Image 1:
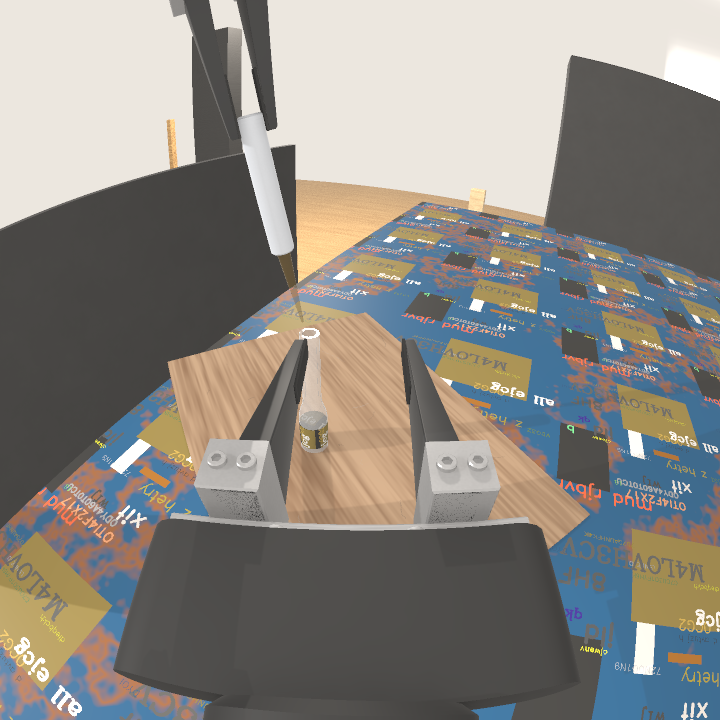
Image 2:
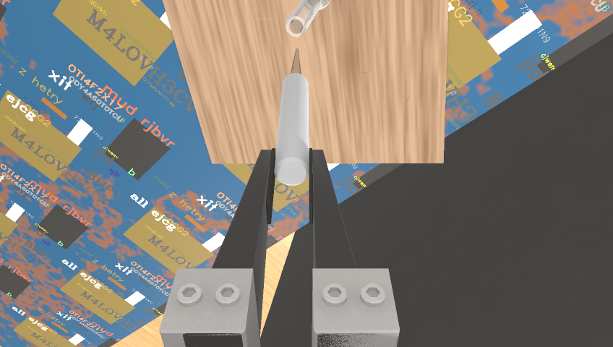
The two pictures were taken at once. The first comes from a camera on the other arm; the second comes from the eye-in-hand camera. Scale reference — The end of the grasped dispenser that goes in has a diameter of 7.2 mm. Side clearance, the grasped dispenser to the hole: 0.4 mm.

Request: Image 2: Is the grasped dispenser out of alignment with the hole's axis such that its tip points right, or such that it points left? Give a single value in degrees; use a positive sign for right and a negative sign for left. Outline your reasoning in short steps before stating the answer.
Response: Tip at (297, 49)
50 mm back along its center line: (295, 88)
If it were straight, that would be at (274, 87)
The difference has a component of 20.7 px right
At about 2.04 px/mm, that's 20.7 / 2.04 = 10.1 mm
Its back end leans asin(10.1 / 50) = 12° that way, so its tip points left
Answer: -12

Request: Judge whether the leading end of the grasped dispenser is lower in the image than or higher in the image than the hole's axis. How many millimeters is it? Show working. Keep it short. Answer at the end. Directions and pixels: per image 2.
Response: Tip at (297, 49), hole at (295, 26)
Gap along the axis ≈ 0.8 mm
Pushed straight in, it lands at (297, 48)
Its miss has a component of 22.0 px toward the bottom of the picture
Scale that way ≈ 1.76 px/mm
Offset = 22.0 / 1.76 = 12.5 mm
Answer: lower, 12.5 mm

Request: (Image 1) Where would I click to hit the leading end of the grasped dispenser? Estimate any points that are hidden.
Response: (302, 321)

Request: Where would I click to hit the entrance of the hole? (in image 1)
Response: (309, 333)

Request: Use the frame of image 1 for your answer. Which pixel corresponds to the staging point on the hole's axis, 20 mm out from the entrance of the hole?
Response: (308, 301)

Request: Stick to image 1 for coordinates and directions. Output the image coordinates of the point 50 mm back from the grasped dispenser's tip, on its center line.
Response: (281, 243)

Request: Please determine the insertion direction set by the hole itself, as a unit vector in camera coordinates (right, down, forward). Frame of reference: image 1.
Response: [-0.04, 0.82, 0.57]

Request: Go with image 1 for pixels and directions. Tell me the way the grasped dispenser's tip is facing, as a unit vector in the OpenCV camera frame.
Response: [0.15, 0.77, 0.63]

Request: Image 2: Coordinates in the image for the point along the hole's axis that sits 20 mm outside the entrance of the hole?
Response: (287, 39)

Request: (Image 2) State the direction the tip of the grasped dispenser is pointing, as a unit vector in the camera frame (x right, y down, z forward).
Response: [0.00, -0.59, 0.81]

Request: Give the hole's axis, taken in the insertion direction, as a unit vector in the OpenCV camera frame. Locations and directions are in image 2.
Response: [0.20, -0.58, 0.79]

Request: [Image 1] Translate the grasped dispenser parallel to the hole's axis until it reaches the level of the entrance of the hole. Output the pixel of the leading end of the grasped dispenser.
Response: (302, 322)
